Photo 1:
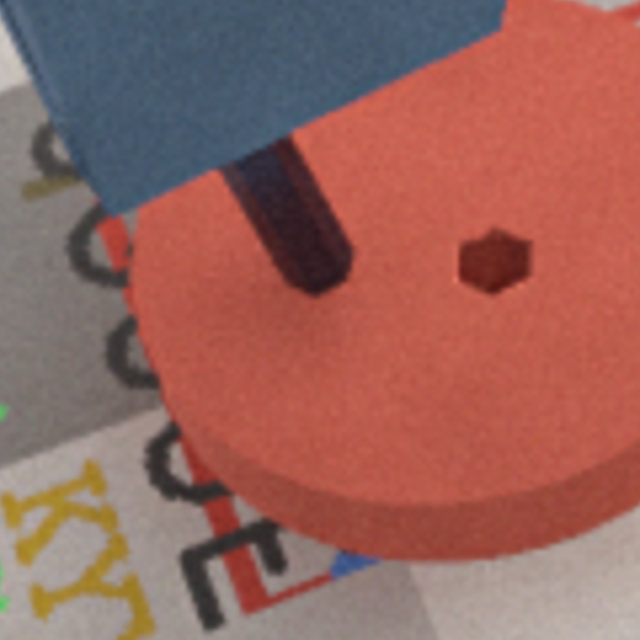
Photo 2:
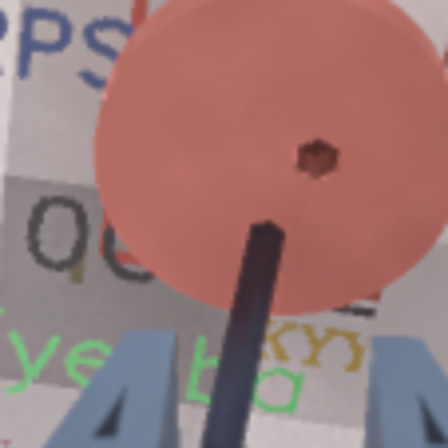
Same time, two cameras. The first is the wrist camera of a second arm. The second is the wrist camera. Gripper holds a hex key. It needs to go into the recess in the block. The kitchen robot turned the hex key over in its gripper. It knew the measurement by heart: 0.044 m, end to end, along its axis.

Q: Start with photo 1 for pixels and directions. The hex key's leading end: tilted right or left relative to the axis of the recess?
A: right
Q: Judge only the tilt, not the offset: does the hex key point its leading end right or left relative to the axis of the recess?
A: right
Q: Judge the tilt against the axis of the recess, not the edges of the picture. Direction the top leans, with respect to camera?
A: Away from the camera.
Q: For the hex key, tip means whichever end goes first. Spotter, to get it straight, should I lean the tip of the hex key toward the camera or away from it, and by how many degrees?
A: Away from the camera, 5°
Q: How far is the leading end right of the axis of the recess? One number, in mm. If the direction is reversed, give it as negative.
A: -8.8
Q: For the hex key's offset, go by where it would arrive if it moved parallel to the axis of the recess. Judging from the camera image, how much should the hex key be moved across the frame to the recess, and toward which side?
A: 8.8 mm toward the right
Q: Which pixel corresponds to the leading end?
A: [322, 270]
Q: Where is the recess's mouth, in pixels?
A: [494, 261]
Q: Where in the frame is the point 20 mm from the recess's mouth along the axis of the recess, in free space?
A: [450, 4]
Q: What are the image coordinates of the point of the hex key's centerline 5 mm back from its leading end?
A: [288, 211]
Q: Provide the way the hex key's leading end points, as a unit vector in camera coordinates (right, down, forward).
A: [0.22, 0.63, 0.75]
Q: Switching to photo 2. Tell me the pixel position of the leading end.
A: [267, 234]
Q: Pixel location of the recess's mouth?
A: [317, 159]
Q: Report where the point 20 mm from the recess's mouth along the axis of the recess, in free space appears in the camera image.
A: [326, 285]
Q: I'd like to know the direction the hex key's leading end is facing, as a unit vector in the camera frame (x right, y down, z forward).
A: [0.14, -0.77, 0.62]
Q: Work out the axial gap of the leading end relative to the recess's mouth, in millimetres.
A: 0.5
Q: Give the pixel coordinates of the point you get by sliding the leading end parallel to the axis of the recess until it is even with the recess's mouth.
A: [267, 231]
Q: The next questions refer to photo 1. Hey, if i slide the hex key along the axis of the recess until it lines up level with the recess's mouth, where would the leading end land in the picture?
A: [324, 275]
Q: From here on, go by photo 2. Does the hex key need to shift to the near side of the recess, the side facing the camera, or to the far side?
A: near
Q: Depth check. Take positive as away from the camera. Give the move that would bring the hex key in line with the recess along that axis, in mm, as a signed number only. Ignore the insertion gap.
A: -7.5
